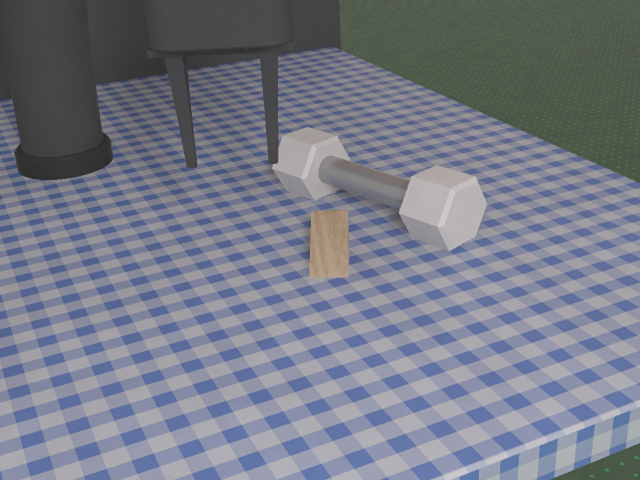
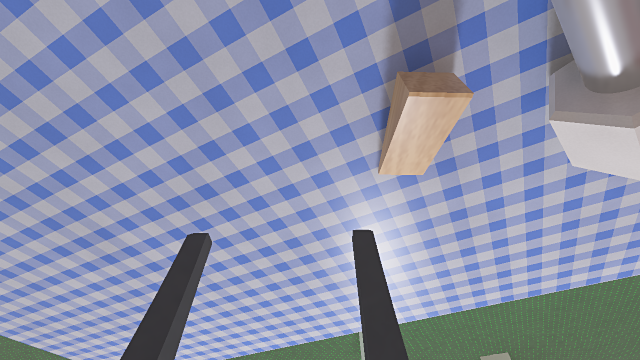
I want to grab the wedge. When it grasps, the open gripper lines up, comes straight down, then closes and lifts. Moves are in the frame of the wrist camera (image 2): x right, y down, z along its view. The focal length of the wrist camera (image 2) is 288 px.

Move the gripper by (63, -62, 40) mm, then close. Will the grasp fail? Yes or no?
No
